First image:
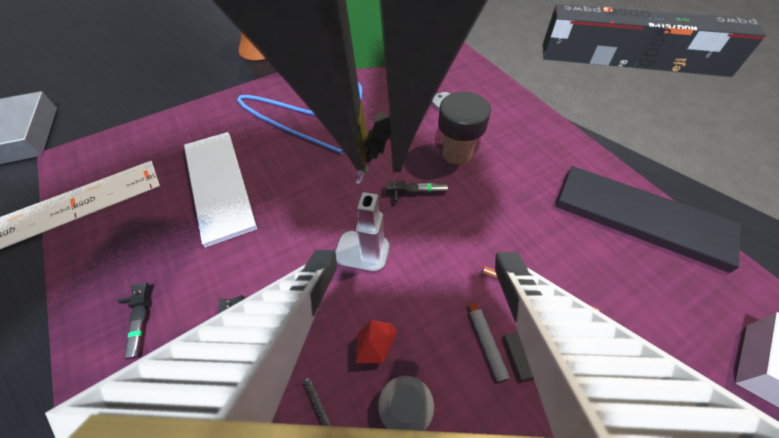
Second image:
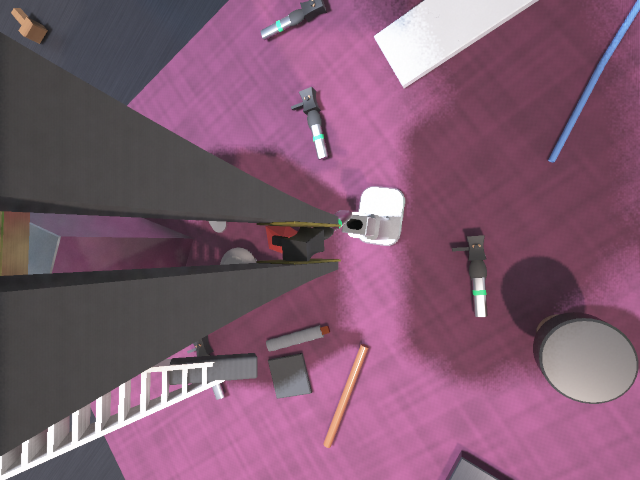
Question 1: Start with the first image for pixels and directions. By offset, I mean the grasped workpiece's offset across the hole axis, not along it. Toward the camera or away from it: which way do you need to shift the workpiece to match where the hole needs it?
Toward
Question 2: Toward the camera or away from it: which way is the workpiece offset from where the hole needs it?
Away
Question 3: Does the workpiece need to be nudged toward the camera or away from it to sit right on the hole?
Toward it
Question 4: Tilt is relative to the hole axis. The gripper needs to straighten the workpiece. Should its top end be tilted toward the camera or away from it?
away
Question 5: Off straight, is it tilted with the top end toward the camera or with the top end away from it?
Top toward
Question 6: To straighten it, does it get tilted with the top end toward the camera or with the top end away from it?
Top away
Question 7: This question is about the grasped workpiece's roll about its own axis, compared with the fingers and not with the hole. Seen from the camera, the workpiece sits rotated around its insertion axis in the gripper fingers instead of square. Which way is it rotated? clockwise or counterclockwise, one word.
clockwise
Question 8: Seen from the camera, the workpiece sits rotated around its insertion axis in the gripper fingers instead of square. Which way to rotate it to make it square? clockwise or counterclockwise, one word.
counterclockwise
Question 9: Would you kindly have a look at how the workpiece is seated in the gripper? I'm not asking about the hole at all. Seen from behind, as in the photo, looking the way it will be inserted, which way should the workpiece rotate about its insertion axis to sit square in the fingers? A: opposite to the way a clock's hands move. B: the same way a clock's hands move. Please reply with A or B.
A
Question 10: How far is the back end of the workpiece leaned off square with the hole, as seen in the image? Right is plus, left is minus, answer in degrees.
18°
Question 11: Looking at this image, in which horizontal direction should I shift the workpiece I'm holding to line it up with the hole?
To the right.
